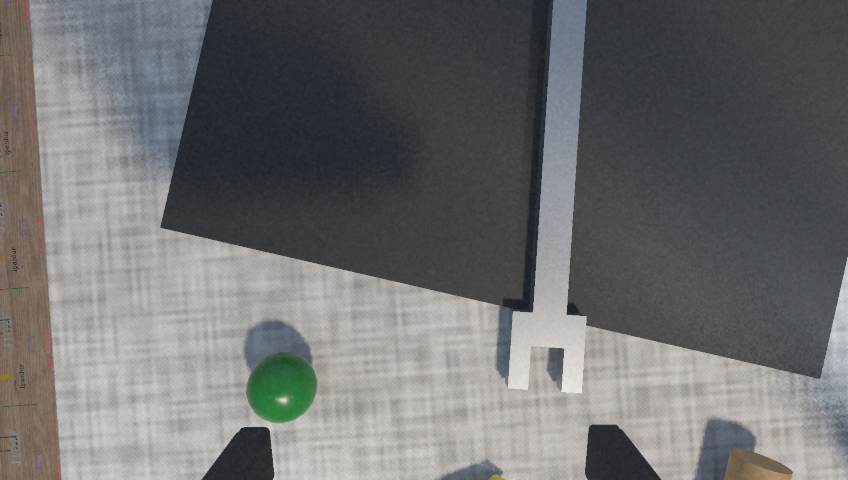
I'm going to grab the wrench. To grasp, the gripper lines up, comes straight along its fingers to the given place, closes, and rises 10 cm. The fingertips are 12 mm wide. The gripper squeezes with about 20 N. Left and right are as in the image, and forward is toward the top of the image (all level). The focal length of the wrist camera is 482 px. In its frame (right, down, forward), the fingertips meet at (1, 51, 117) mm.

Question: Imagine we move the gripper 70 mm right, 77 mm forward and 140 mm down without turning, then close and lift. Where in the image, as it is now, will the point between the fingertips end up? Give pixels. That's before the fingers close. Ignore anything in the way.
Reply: (559, 192)

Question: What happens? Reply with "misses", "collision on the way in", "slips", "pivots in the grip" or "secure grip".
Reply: secure grip
